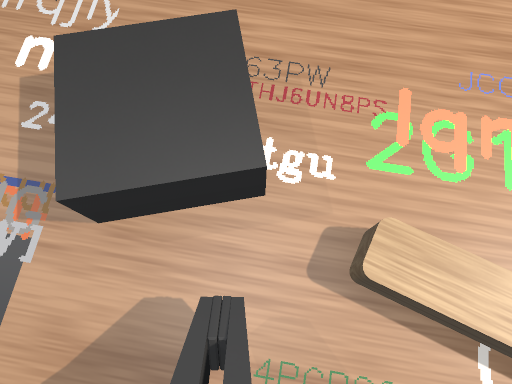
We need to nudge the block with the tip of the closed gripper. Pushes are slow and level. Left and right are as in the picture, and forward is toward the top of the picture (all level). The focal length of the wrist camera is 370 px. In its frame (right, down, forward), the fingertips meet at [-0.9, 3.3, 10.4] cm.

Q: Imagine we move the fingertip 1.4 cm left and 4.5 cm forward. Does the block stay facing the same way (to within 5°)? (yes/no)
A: yes
